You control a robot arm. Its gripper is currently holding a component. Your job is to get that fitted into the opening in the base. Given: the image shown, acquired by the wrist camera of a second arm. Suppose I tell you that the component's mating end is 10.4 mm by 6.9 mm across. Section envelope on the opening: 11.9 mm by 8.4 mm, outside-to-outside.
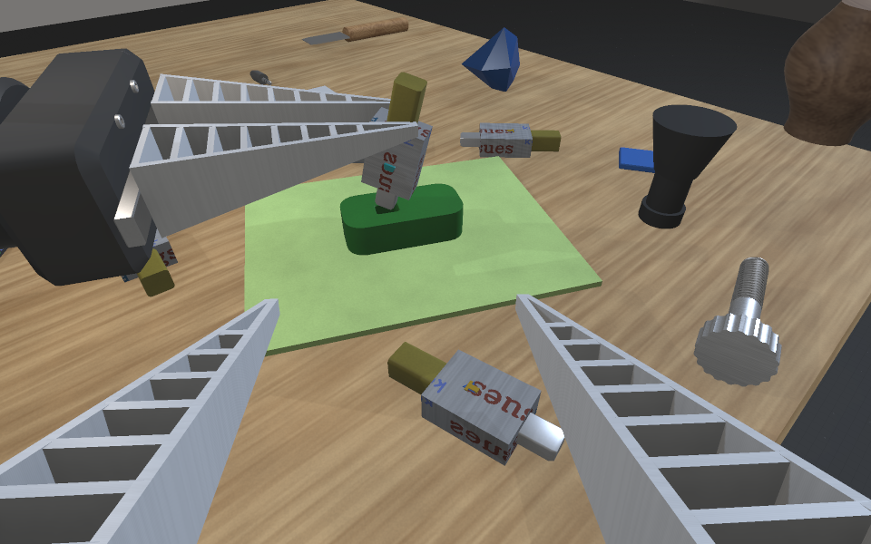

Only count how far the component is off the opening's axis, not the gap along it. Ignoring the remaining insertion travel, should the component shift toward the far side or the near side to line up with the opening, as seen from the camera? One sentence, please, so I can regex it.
It should shift toward the near side.
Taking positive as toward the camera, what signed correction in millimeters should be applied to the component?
+2 mm
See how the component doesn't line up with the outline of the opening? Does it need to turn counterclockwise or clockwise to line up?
counterclockwise
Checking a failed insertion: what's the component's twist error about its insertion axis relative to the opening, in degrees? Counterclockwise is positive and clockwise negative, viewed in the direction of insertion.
-31.9°
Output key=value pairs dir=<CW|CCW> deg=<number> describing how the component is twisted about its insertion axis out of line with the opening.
dir=CW deg=31.9
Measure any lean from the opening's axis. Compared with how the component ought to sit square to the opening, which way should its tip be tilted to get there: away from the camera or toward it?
Toward it
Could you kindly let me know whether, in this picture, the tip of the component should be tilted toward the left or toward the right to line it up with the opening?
The tip should be tilted toward the right.
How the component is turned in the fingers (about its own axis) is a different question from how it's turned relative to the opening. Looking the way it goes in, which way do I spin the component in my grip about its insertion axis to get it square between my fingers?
Counterclockwise
